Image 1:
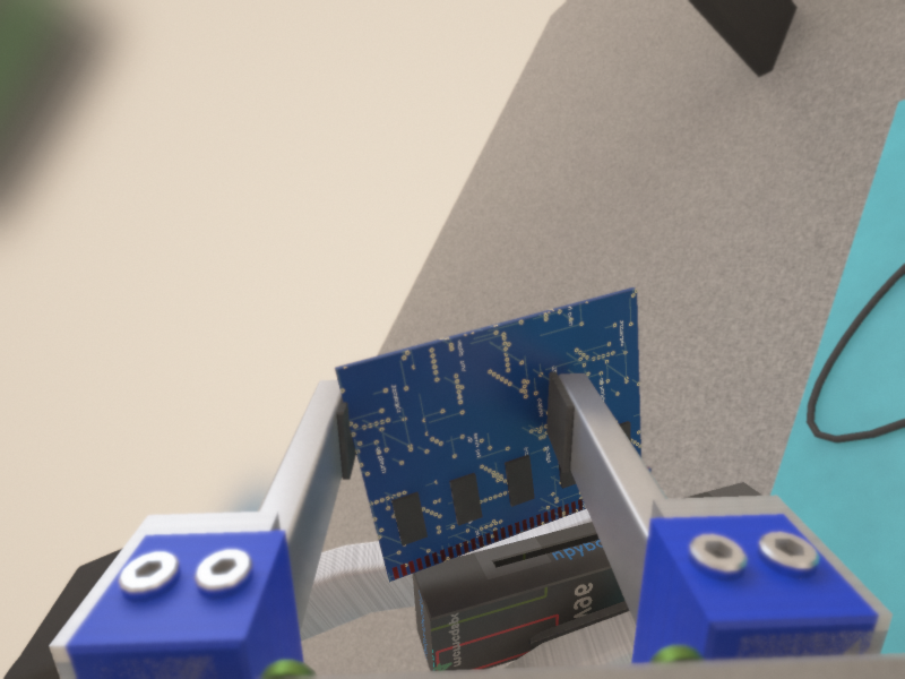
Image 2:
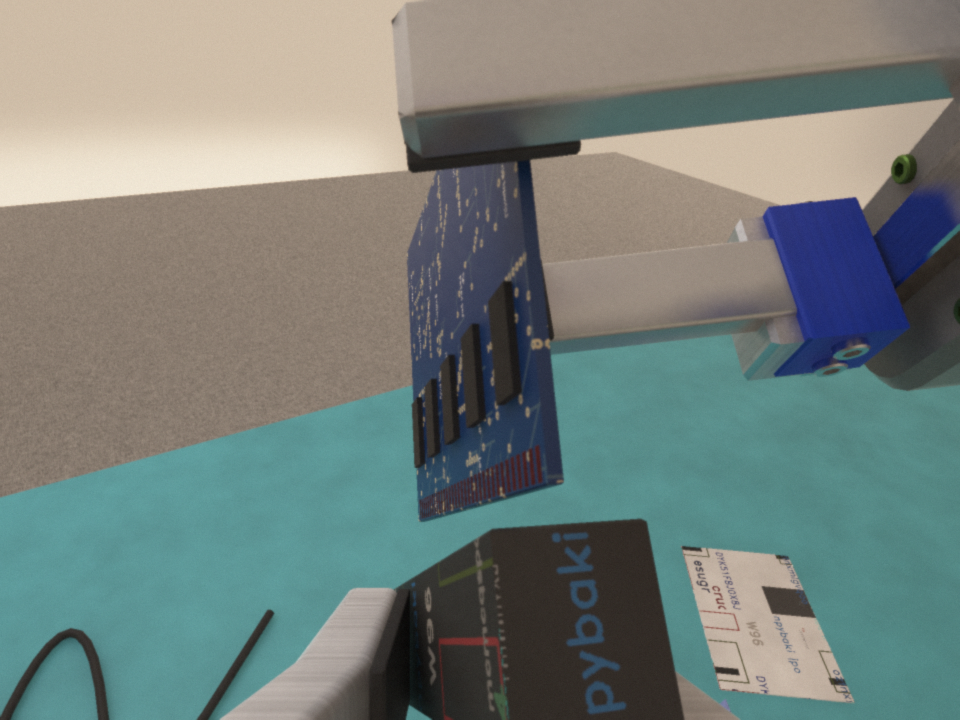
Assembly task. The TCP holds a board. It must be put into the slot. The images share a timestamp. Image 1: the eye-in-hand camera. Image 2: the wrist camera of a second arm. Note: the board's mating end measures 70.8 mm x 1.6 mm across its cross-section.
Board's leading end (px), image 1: (522, 530)
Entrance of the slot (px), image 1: (617, 530)
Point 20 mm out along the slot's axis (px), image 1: (622, 466)
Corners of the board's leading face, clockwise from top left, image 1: (393, 576), (634, 487), (637, 490), (395, 580)
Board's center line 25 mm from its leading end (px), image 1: (511, 448)
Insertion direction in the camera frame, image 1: [0.04, 0.94, 0.35]
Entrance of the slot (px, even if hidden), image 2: (444, 574)
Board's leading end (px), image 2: (466, 509)
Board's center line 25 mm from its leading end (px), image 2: (455, 343)
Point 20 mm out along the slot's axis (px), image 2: (436, 464)
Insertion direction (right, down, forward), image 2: [0.10, 0.92, -0.37]
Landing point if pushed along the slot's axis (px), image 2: (470, 557)
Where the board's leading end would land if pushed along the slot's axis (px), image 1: (522, 551)

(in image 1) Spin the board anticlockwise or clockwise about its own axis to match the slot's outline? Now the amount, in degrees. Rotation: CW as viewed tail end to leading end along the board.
1° clockwise

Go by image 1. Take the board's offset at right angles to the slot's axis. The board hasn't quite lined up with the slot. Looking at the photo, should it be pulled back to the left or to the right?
It should be pulled back to the right.

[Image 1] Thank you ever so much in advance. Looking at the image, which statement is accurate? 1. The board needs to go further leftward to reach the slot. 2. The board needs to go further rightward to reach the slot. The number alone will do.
2

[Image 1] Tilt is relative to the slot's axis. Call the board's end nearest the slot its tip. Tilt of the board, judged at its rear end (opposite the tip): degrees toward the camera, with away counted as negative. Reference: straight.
3°

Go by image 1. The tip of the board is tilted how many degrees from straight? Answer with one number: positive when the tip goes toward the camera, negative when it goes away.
-3°

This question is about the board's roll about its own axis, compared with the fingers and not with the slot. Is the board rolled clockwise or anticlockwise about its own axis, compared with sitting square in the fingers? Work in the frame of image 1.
Anticlockwise

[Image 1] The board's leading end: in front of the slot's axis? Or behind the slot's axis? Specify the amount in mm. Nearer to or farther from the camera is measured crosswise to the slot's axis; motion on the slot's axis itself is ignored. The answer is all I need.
12.7 mm in front

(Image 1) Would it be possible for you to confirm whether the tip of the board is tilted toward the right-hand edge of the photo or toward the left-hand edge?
It is tilted toward the right-hand edge.

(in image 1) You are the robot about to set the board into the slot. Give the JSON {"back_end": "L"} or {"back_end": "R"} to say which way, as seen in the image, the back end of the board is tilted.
{"back_end": "L"}
